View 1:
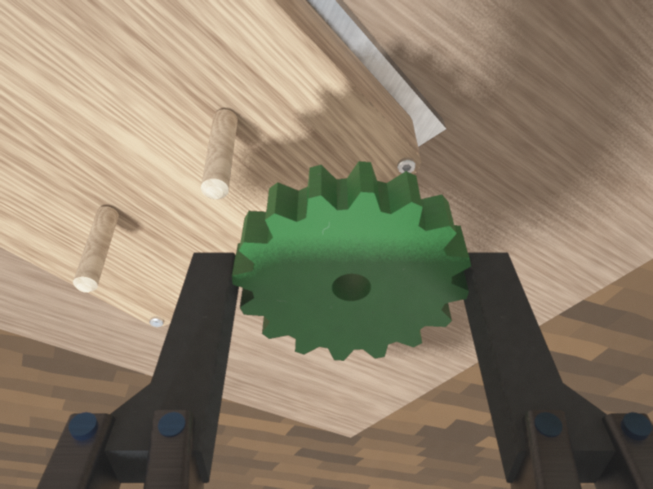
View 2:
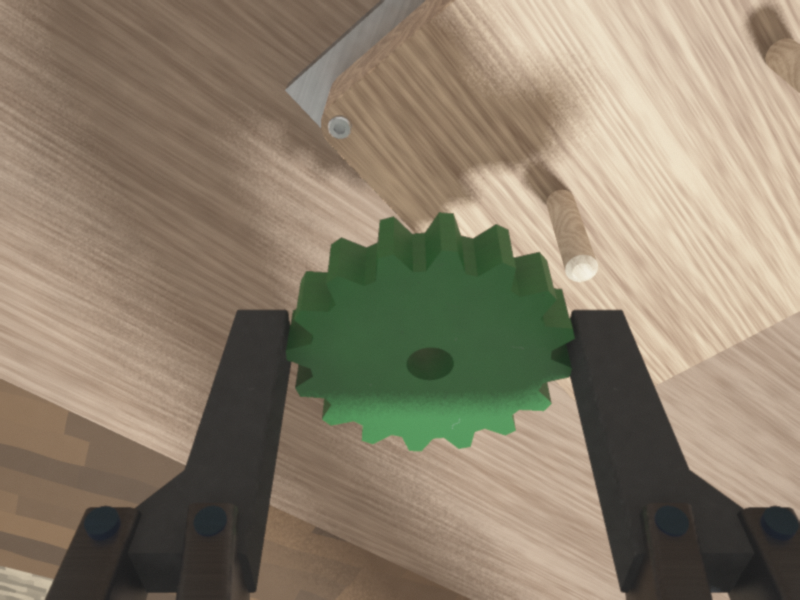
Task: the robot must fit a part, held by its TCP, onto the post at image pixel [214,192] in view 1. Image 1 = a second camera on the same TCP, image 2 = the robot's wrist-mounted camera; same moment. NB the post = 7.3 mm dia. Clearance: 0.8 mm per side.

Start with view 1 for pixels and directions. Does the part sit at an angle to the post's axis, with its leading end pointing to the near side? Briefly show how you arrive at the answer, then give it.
If it were straight, the part would be seen about 48° from end-on
It's seen about 43° from end-on
Its tail end leans 48 - 43 = 5° to the near side, so its leading end points to the far side
Answer: no
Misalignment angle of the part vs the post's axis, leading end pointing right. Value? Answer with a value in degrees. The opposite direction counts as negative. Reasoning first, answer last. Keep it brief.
Leading end at (349, 255)
10 mm back along its center line: (351, 284)
If it were straight, that would be at (352, 287)
The difference has a component of 1.5 px left
At about 4.35 px/mm, that's 1.5 / 4.35 = 0.3 mm
Its tail end leans asin(0.3 / 10) = 2° that way, so its leading end points right
Answer: 2
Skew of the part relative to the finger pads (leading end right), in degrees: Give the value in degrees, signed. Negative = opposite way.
0
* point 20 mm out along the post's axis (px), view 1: (205, 248)
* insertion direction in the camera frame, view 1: [-0.03, -0.73, 0.68]
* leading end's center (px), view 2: (428, 324)
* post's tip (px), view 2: (582, 271)
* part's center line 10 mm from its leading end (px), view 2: (430, 360)
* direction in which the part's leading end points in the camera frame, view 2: [0.00, -0.66, 0.75]
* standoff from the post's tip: 21.7 mm
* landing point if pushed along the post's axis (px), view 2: (428, 264)
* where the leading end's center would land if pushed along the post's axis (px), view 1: (345, 194)
